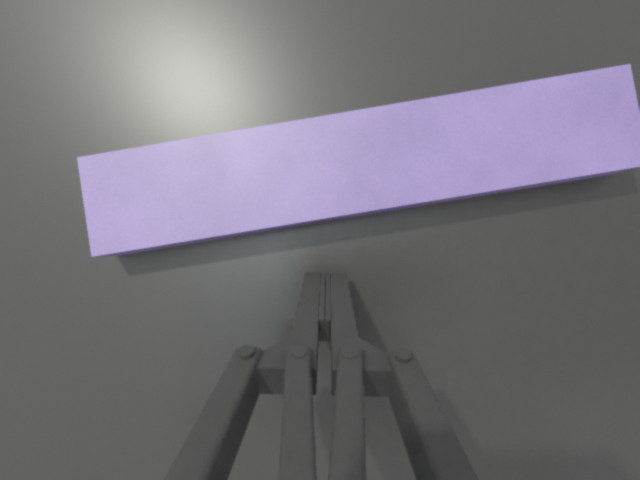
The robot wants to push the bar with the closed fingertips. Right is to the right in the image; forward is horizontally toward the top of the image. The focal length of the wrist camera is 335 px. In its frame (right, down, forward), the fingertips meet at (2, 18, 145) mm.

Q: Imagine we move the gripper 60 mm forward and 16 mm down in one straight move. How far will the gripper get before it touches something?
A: About 13 mm
